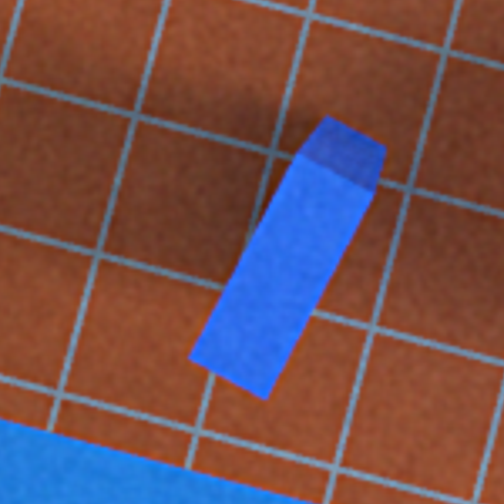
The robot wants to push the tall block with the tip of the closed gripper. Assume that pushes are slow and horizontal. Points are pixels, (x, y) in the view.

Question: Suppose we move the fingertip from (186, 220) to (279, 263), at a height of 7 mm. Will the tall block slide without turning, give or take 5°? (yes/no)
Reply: no
